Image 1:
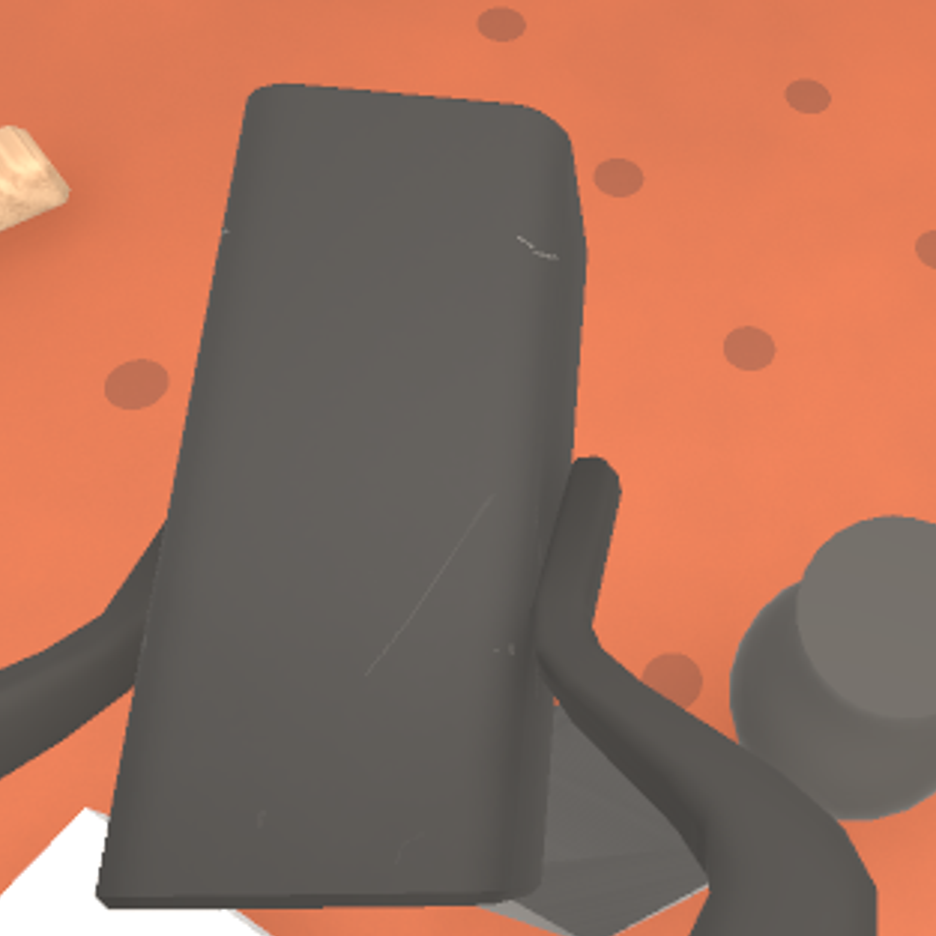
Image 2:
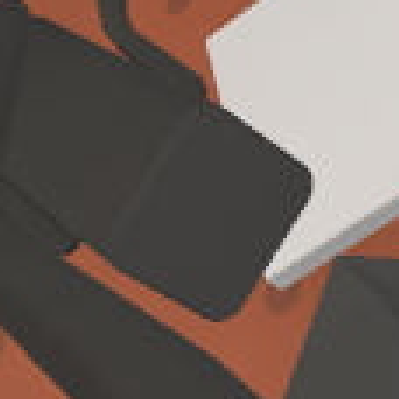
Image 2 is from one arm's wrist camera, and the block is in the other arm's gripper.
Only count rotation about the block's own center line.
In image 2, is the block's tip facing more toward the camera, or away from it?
toward
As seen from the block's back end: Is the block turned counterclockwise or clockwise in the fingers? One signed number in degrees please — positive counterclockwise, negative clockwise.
-9
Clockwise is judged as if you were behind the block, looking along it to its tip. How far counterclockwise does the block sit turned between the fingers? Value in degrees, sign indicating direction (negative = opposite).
-9
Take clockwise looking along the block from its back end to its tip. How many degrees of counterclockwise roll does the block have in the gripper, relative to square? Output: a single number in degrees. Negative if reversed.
-9
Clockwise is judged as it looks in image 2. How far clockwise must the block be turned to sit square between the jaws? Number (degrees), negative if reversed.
9
